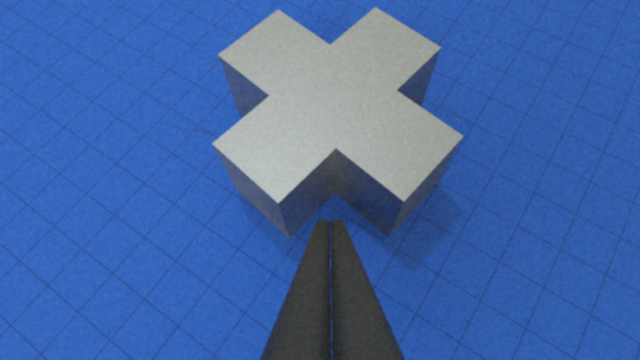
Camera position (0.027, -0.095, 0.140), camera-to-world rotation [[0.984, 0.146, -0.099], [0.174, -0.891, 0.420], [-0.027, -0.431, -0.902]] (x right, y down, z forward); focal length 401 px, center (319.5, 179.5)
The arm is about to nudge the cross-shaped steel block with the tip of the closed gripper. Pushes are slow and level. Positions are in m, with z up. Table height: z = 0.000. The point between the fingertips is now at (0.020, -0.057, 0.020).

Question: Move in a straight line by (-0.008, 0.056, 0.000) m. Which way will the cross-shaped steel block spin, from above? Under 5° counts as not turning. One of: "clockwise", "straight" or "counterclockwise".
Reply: straight
